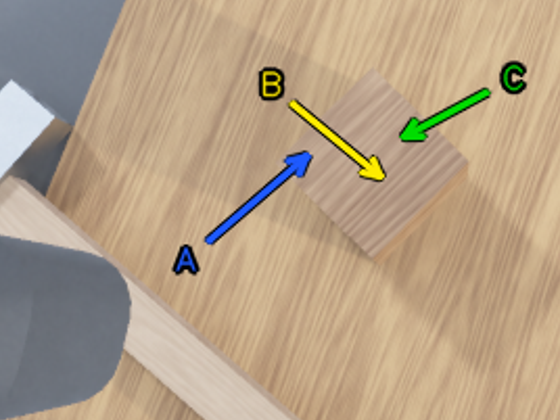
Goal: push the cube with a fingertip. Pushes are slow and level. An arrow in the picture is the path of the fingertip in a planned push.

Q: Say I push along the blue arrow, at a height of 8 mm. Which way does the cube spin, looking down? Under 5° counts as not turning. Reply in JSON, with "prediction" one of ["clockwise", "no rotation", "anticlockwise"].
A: {"prediction": "clockwise"}
